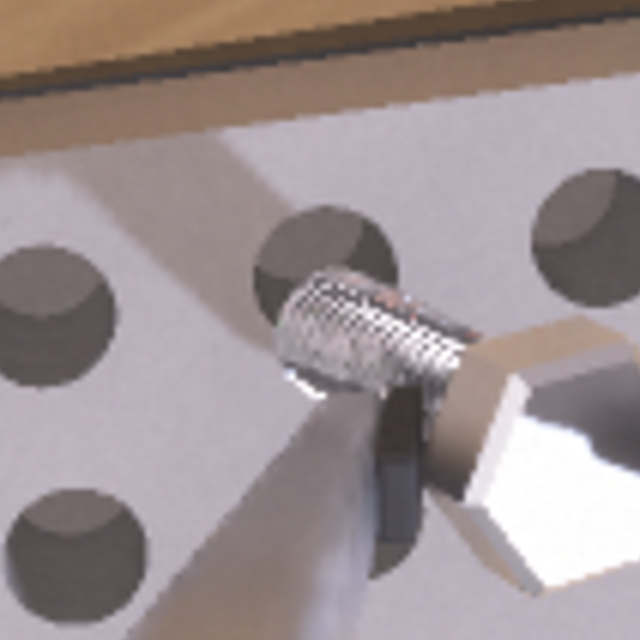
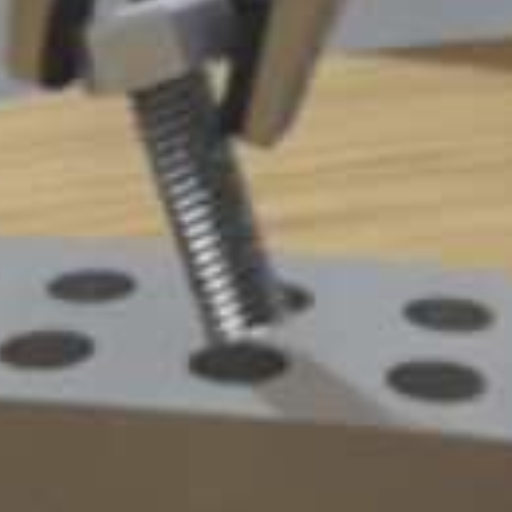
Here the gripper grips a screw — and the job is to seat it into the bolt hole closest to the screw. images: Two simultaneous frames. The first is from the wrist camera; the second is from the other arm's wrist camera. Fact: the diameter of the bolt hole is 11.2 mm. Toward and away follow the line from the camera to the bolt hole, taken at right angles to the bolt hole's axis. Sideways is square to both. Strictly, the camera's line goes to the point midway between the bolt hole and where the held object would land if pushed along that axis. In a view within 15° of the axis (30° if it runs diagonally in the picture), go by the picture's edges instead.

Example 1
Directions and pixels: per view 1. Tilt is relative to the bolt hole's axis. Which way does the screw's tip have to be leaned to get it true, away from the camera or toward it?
Away
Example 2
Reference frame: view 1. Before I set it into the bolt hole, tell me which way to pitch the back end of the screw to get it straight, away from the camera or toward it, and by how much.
Toward the camera by 8.5°
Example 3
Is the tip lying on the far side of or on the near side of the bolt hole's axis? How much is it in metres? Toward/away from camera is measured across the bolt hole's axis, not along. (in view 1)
far side, 0.0032 m
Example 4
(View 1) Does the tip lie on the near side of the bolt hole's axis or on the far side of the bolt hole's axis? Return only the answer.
far side
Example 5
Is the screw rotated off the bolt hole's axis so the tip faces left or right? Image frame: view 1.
left
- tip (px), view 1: (330, 328)
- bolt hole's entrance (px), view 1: (326, 277)
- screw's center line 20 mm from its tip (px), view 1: (458, 399)
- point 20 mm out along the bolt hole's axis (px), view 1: (357, 348)
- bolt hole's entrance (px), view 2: (237, 363)
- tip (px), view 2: (247, 329)
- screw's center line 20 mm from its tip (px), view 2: (191, 159)
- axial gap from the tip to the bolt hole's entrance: 0.0026 m
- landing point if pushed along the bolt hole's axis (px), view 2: (246, 351)
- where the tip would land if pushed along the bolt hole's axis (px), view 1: (326, 319)
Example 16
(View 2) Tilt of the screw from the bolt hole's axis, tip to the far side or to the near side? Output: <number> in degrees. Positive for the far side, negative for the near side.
-6.5
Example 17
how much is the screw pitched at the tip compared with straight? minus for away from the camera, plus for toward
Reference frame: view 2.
+6.5°
